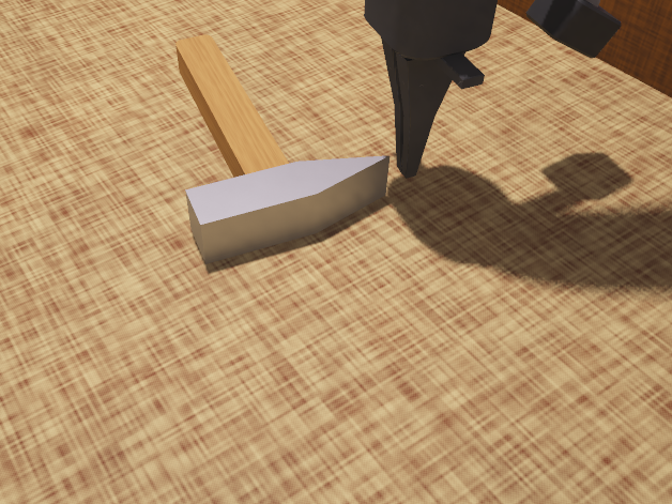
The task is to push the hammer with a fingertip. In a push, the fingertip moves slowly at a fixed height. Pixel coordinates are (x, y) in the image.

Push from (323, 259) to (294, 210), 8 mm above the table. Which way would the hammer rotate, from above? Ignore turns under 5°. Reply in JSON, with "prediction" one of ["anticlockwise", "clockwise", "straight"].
{"prediction": "anticlockwise"}
